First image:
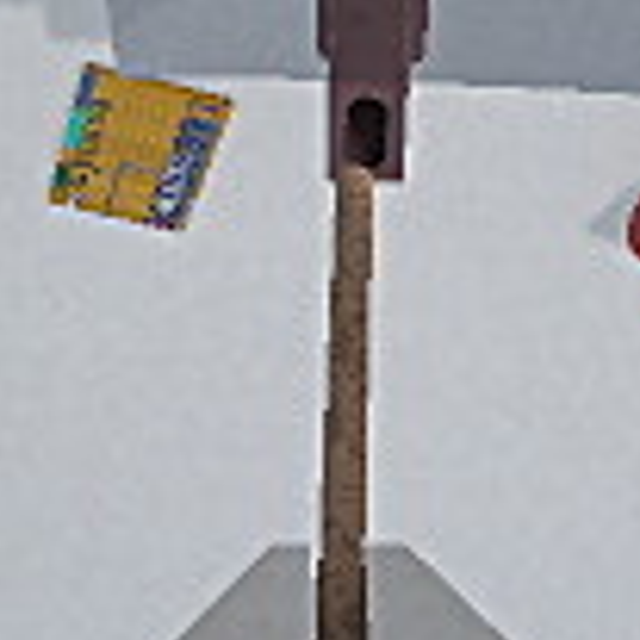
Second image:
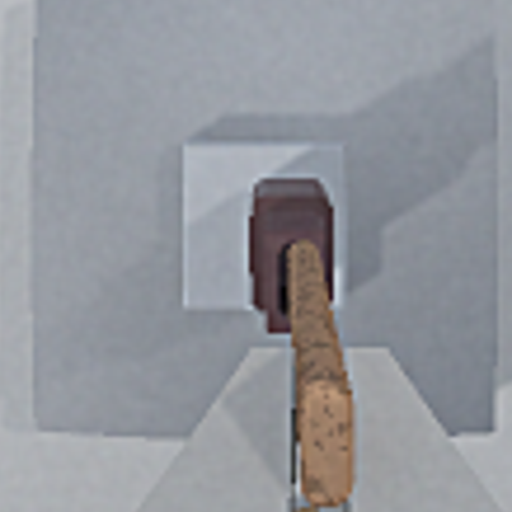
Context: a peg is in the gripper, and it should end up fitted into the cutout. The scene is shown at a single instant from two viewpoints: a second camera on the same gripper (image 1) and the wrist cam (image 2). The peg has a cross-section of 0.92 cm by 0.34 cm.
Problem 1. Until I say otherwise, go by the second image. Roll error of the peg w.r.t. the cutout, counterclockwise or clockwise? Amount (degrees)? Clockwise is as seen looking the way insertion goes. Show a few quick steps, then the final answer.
Across its leading end, its midline runs from (288, 278) to (318, 278)
Matched to the cutout, that would run from (288, 278) to (318, 278)
So it's rolled about 0°
Answer: 0°
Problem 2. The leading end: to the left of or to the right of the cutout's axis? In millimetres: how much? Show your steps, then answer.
Leading end at (303, 278), cutout at (295, 281)
Gap along the axis ≈ 6.2 mm
Pushed straight in, it lands at (302, 268)
Its miss has a component of 6.8 px right
Scale that way ≈ 8.42 px/mm
Offset = 6.8 / 8.42 = 0.8 mm
Answer: right, 0.8 mm
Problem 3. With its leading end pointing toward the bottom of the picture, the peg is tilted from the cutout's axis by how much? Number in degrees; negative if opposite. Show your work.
Leading end at (303, 278)
50 mm back along its center line: (321, 408)
If it were straight, that would be at (327, 408)
The difference has a component of 0.2 px toward the bottom of the picture
At about 12.86 px/mm, that's 0.2 / 12.86 = 0.0 mm
Its back end leans asin(0.0 / 50) = 0° that way
Answer: 0
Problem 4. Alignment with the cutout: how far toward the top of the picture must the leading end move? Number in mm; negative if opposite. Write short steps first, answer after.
Leading end at (303, 278), cutout at (295, 281)
Gap along the axis ≈ 6.2 mm
Pushed straight in, it lands at (302, 268)
Its miss has a component of 13.3 px toward the top of the picture
Scale that way ≈ 7.94 px/mm
Offset = 13.3 / 7.94 = 1.7 mm
Answer: -1.7
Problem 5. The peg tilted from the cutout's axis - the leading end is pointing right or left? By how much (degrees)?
0°
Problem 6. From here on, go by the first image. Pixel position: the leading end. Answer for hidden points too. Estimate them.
(354, 198)
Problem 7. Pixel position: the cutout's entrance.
(366, 137)
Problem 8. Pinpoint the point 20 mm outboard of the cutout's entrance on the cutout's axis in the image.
(358, 305)
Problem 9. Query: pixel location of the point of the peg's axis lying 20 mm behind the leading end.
(347, 376)
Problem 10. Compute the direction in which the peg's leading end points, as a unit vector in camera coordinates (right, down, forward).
[-0.01, -0.85, 0.53]
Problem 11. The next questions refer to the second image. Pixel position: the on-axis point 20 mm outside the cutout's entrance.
(300, 318)
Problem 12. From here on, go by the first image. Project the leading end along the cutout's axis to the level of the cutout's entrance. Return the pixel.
(357, 150)
